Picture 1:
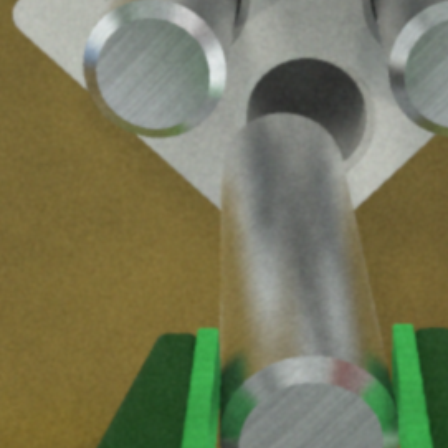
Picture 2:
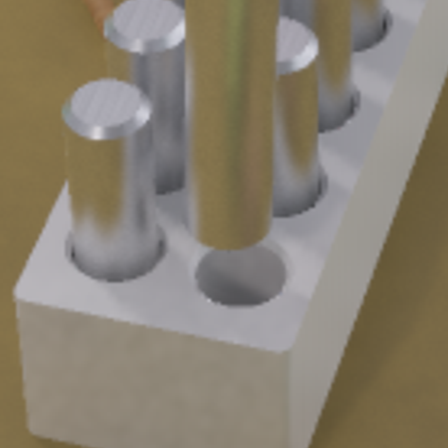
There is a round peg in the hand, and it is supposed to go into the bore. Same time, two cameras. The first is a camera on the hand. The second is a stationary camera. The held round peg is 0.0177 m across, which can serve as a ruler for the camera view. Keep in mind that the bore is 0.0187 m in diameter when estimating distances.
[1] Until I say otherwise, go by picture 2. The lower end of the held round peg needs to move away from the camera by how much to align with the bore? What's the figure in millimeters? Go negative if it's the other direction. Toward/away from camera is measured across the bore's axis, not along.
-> 3
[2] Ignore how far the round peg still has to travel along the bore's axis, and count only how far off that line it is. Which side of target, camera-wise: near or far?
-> Near.
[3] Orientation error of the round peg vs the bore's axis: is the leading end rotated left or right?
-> Left
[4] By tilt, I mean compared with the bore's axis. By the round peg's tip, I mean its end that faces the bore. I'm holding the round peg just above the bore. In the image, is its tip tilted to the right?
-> No
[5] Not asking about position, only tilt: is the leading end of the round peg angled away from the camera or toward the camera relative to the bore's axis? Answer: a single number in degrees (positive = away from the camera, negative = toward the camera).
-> -1.4
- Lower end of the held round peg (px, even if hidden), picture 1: [282, 167]
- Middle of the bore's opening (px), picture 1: [306, 119]
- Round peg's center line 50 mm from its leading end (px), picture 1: [297, 317]
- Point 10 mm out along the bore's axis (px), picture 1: [307, 141]
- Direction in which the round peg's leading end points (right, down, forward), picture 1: [-0.08, -0.45, 0.89]
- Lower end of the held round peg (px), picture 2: [227, 226]
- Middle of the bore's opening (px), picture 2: [240, 269]
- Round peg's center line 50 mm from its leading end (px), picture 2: [231, 33]
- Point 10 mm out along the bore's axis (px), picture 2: [239, 235]
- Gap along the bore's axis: 16 mm
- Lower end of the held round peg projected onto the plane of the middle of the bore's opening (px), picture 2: [229, 282]
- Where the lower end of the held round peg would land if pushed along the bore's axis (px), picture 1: [283, 132]
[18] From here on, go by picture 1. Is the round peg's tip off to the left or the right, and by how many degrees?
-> The left, 2.6°
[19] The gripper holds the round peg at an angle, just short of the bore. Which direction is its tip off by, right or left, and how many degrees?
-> Left, 2.6 degrees
